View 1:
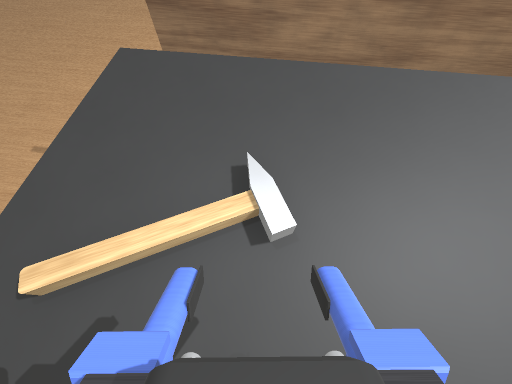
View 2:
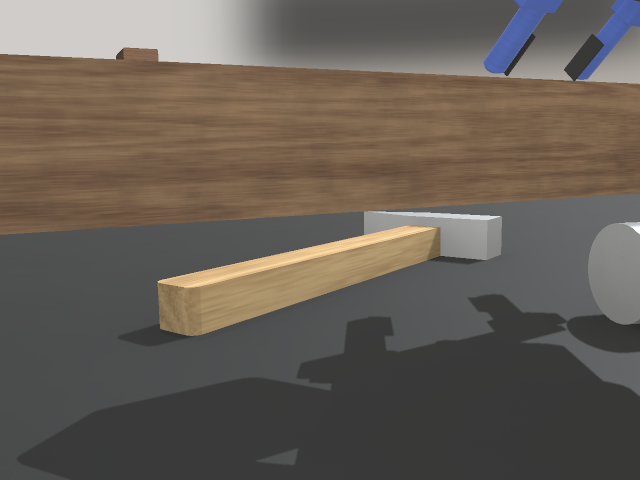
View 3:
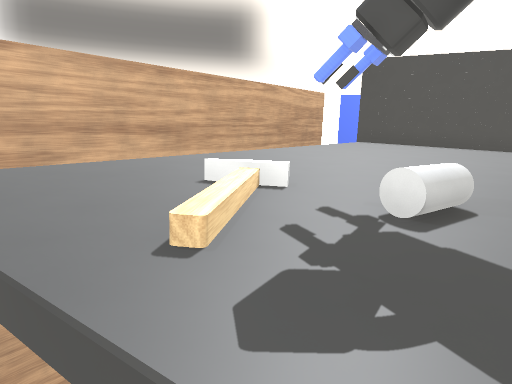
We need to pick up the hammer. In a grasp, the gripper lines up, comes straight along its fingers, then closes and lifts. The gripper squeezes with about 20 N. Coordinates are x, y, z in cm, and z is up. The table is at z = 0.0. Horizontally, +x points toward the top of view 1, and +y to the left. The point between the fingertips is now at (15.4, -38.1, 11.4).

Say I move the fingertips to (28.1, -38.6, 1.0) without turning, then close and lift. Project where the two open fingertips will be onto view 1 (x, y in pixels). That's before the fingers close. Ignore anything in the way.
(237, 175) and (283, 175)

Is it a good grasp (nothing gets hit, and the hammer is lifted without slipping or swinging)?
Yes.

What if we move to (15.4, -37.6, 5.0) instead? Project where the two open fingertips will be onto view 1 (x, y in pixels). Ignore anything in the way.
(213, 286) and (284, 286)
